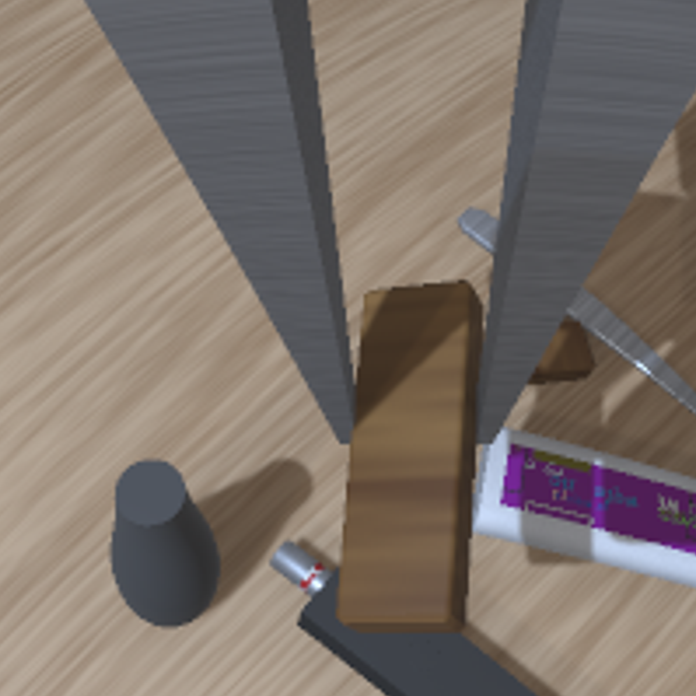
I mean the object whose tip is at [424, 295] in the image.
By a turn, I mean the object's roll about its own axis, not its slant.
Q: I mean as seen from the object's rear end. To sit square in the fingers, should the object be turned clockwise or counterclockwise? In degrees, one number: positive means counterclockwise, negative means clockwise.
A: -19

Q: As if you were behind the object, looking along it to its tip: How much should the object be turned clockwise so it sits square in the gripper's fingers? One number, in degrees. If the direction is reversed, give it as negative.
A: 19
